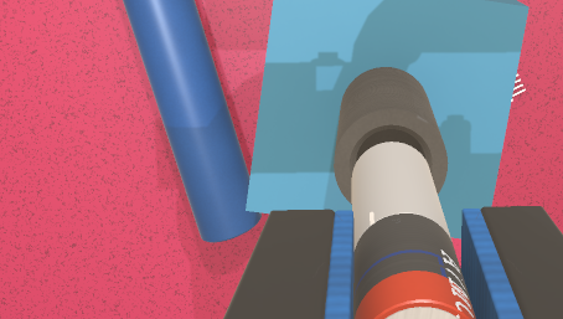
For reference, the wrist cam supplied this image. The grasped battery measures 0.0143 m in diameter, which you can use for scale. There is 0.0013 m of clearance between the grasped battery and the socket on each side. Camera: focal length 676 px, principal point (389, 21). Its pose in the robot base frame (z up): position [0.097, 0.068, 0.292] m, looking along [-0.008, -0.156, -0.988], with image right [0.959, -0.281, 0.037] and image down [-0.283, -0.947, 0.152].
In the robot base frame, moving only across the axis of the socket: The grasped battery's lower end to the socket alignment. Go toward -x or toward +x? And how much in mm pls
1.9 mm -x

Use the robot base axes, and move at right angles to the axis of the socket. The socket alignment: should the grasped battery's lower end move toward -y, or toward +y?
-y

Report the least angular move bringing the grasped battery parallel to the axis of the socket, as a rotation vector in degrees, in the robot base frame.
[-1, -1, 0]

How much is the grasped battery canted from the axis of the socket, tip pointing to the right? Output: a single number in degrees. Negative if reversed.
-1

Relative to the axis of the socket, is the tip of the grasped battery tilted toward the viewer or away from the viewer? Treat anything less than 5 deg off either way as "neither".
neither

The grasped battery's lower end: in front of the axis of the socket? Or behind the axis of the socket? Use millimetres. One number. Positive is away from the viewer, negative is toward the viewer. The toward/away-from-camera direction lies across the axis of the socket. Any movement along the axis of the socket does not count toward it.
-11.8

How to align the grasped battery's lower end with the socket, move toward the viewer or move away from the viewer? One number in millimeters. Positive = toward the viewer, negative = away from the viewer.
-11.8

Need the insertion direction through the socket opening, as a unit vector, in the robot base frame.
[0.00, 0.00, -1.00]

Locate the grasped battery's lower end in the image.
(391, 178)

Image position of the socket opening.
(391, 165)

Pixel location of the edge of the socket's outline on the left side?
(355, 169)

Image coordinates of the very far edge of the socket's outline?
(394, 198)

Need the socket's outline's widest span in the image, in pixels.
70

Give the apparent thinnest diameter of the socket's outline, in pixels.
67

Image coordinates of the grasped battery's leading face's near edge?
(387, 141)

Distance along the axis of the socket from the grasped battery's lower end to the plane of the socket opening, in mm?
37.8 mm

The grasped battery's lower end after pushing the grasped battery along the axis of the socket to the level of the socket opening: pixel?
(384, 117)

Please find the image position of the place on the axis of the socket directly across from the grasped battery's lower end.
(399, 239)
